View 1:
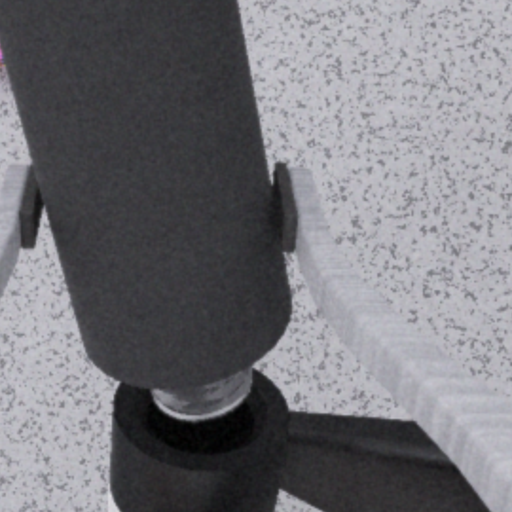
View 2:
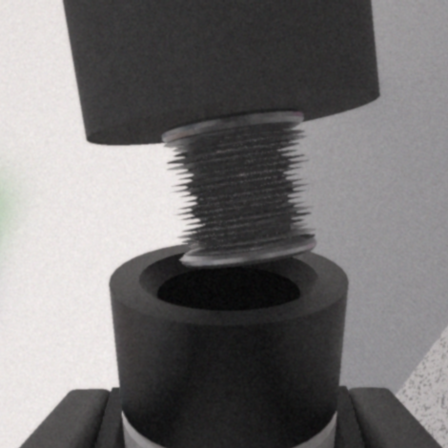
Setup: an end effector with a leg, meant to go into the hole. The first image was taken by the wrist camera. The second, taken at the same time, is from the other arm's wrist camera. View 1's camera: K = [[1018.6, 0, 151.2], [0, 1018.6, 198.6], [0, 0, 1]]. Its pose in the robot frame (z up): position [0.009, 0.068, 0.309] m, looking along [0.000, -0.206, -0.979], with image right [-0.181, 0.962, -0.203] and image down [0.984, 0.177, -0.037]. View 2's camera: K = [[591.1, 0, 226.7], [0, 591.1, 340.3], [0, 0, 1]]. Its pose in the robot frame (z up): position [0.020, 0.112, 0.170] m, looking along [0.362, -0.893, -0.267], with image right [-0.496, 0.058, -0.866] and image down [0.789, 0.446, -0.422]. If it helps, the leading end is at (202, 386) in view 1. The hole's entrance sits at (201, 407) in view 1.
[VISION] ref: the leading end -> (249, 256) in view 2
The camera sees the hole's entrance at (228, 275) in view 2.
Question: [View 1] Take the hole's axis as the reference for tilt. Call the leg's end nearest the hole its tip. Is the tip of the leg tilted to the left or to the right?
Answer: The tip is tilted to the right.

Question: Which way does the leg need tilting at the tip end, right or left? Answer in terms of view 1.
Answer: Left

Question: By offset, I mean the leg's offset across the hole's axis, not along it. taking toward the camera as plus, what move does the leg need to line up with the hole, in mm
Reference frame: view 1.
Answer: +2.5 mm

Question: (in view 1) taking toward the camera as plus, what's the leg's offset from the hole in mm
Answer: -2.5 mm

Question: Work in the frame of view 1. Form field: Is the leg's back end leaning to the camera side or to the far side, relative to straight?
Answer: The back end leans 5.0° to the camera side.

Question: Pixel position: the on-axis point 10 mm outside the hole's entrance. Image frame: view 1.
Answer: (206, 355)

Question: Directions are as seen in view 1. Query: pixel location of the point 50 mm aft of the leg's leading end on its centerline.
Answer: (136, 101)

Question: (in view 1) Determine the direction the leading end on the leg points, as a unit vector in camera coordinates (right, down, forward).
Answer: [0.19, 0.82, 0.53]

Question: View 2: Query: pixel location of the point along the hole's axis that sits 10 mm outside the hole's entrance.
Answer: (228, 186)

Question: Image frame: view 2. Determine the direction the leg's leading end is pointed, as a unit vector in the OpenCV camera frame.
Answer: [0.14, 0.96, 0.24]

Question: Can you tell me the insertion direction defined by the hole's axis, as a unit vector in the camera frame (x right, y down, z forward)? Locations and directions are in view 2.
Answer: [0.01, 0.89, 0.45]

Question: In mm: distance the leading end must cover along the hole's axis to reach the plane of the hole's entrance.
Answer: 2.0 mm

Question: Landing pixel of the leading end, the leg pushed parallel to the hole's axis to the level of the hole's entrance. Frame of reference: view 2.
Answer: (249, 273)

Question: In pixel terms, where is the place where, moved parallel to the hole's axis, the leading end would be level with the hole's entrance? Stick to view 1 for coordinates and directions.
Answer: (201, 396)
